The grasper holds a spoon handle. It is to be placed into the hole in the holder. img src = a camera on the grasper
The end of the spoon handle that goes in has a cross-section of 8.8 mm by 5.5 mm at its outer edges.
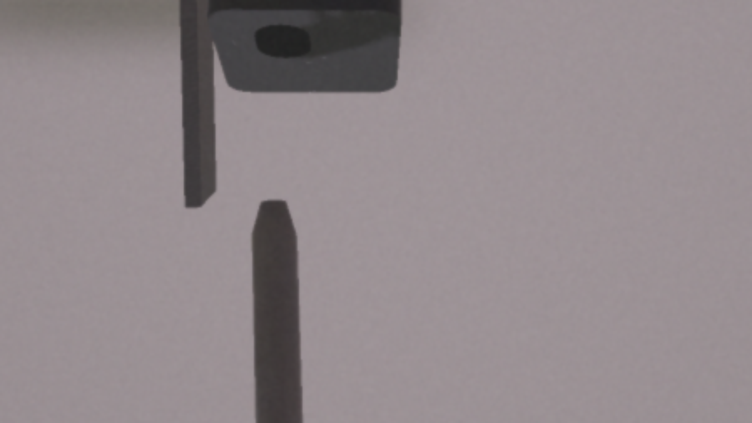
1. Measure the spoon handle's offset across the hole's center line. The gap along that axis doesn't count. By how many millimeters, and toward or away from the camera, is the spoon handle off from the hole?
4.9 mm away from the camera.
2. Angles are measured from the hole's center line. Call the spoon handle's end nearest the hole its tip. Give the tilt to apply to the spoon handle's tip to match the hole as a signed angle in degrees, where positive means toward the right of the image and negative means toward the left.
+3°
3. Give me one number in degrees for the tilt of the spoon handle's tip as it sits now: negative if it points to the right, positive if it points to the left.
+3°
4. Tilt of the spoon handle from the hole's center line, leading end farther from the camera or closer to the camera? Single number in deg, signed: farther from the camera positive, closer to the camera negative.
-4
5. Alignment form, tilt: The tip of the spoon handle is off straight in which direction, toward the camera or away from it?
The tip is off straight by 4° toward the camera.
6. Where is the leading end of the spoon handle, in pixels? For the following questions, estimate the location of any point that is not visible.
[273, 204]
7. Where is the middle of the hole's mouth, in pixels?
[283, 41]
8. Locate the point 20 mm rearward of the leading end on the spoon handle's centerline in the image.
[278, 364]
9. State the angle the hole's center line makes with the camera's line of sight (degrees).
66°
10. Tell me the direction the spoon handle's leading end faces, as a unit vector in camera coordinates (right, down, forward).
[-0.05, -0.97, 0.25]
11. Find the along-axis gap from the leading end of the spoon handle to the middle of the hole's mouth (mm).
20.2 mm
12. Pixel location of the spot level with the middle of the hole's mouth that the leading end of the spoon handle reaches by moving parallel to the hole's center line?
[278, 57]
